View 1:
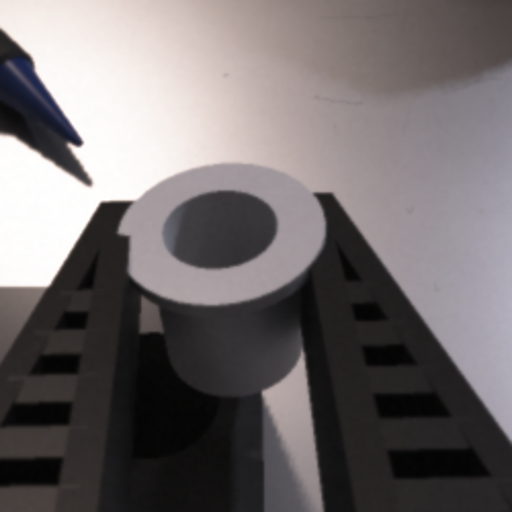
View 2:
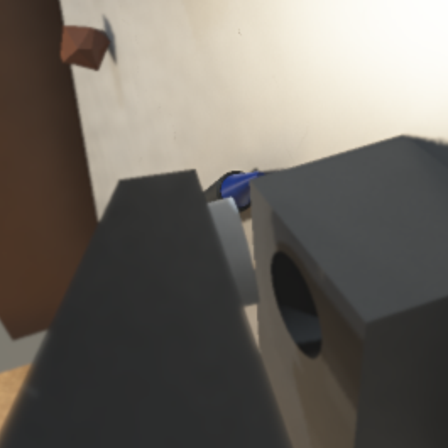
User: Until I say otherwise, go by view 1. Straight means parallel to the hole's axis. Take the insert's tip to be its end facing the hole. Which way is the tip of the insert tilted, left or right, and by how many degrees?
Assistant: Right, 4 degrees

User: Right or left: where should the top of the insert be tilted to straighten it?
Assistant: right

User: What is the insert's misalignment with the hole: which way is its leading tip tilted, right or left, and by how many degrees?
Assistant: Right, 4 degrees

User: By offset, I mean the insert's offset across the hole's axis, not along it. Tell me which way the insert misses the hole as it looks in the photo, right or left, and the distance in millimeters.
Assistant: Right, 11.8 millimeters

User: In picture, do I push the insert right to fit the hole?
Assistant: No

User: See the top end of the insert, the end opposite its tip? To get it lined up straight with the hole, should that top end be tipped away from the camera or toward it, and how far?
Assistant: Toward the camera, 11 degrees.

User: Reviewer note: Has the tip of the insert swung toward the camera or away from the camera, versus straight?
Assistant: The tip has swung 11° toward the camera.

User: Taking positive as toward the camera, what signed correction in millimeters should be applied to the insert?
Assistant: +2.8 mm

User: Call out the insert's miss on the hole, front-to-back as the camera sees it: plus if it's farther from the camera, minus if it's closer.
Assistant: +2.8 mm

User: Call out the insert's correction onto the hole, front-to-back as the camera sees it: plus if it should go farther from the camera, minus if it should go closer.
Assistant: -2.8 mm
